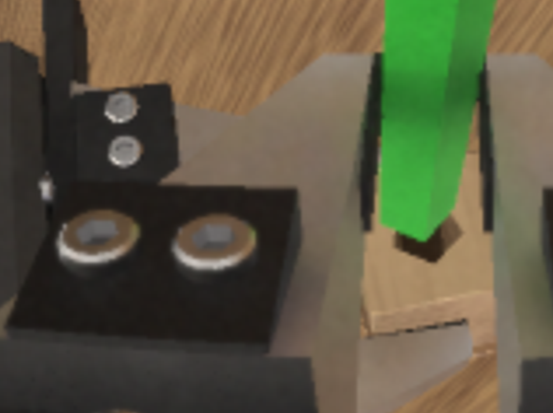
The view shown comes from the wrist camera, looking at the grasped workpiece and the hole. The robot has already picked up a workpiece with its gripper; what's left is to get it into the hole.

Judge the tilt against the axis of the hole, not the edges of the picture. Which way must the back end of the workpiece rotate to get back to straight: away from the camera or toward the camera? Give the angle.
Away from the camera, 3°
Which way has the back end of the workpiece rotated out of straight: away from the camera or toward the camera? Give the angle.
Toward the camera, 3°
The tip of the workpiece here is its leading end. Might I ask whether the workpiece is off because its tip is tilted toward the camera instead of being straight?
No
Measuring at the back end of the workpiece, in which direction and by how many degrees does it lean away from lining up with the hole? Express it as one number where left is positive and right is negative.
-4°
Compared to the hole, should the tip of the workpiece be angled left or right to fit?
Right.
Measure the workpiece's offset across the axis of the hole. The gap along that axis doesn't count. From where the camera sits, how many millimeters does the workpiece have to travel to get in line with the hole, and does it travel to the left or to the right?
1.4 mm, to the right
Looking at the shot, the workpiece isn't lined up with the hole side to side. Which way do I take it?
Right
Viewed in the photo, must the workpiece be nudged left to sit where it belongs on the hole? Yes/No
No
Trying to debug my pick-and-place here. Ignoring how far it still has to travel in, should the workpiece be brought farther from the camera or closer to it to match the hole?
Farther
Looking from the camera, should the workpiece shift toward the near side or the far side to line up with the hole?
Far side
